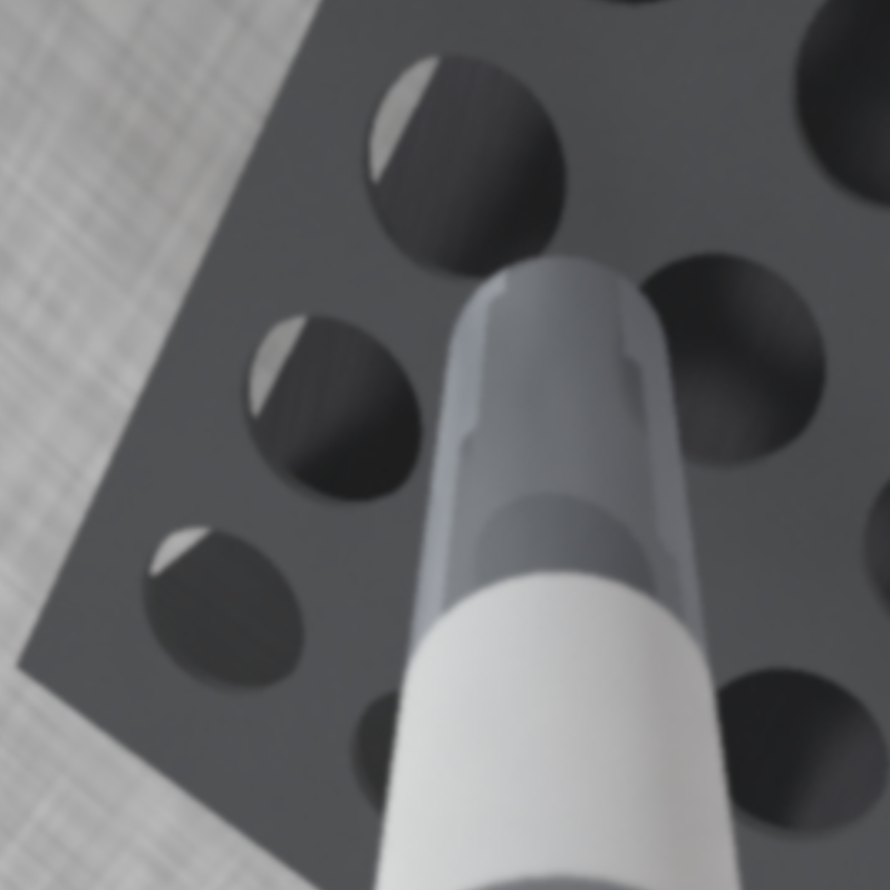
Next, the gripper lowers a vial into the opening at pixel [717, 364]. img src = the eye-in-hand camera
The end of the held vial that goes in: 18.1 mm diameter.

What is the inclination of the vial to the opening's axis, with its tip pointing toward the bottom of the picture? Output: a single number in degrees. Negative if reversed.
-1

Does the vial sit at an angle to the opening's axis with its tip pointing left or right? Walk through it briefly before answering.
Tip at (557, 360)
50 mm back along its center line: (557, 650)
If it were straight, that would be at (289, 612)
The difference has a component of 252.8 px right
At about 15.0 px/mm, that's 252.8 / 15.0 = 16.9 mm
Its tail end leans asin(16.9 / 50) = 20° that way, so its tip points left
Answer: Left

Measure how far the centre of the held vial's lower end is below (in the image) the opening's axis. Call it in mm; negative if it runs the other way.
-2.9

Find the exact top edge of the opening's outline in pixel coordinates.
(724, 253)

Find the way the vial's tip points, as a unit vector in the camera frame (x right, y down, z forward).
[0.03, -0.57, 0.82]

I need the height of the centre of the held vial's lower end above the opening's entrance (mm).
12.0 mm
